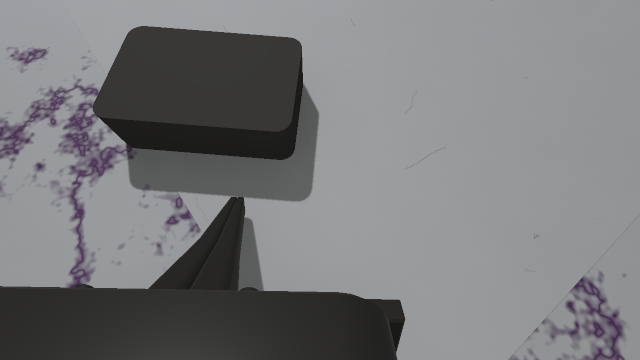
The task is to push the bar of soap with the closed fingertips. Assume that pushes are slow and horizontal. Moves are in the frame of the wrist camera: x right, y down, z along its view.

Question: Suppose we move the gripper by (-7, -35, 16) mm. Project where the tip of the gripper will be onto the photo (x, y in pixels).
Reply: (231, 123)

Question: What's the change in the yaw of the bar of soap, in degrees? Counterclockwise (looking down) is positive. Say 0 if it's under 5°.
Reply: 7
